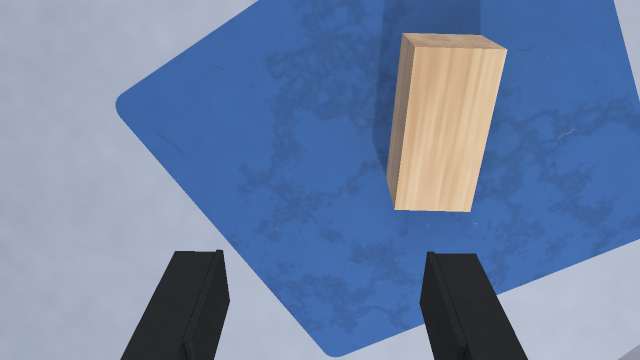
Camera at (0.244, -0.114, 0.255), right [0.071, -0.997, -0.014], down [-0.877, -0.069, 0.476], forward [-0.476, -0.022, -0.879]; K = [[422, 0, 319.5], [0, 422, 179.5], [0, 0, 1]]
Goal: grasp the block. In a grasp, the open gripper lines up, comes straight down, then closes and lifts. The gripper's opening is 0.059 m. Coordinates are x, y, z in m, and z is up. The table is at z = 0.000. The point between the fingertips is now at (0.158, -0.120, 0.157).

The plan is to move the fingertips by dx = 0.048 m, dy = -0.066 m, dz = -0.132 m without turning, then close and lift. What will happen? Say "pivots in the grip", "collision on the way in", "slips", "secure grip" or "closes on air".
secure grip

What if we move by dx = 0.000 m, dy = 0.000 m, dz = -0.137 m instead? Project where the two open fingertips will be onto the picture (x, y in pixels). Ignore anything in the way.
(275, 118) and (376, 118)

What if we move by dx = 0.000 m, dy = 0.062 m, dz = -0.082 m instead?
(130, 149) and (256, 149)

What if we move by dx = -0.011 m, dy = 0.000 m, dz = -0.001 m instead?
(228, 300) and (415, 302)

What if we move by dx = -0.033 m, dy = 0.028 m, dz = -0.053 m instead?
(192, 248) and (323, 249)
